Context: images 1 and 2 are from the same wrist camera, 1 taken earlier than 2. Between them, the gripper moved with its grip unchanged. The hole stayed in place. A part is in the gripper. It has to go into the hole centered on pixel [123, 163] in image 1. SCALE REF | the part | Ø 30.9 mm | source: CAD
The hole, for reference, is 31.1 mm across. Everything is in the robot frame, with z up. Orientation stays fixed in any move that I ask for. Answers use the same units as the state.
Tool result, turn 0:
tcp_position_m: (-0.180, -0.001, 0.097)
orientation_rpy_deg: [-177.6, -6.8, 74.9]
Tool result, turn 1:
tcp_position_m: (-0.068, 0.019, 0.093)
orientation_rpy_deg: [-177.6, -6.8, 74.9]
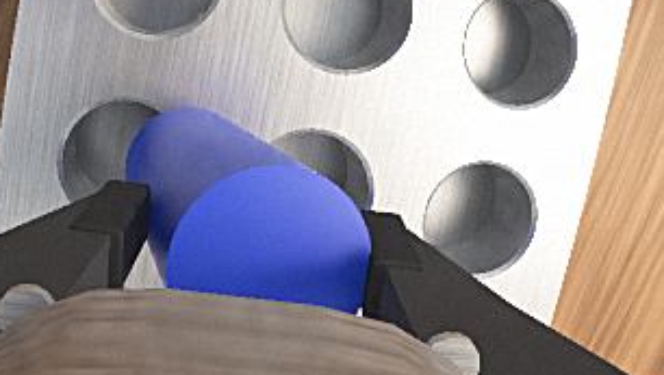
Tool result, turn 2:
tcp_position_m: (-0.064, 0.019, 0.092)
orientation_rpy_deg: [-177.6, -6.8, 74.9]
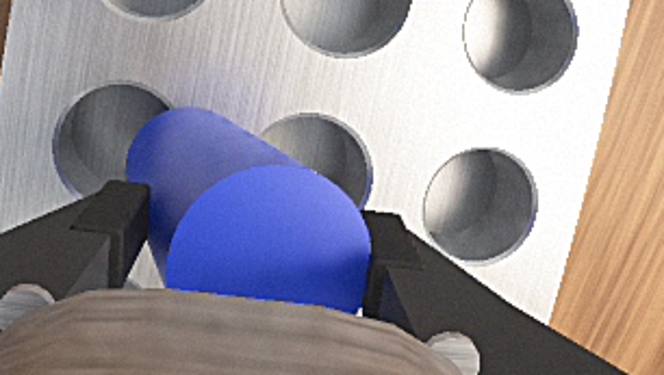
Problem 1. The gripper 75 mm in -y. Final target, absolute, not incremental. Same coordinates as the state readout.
(-0.064, -0.056, 0.092)
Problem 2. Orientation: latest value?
[-177.6, -6.8, 74.9]
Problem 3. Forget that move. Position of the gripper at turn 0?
(-0.180, -0.001, 0.097)
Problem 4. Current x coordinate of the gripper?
-0.064 m
